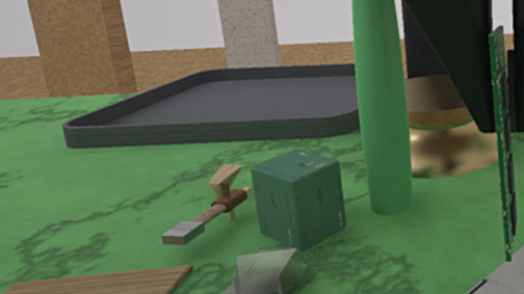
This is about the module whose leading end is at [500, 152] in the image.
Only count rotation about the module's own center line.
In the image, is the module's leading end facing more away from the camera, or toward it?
Toward

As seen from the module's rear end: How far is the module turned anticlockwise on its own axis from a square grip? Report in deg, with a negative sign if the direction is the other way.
-2
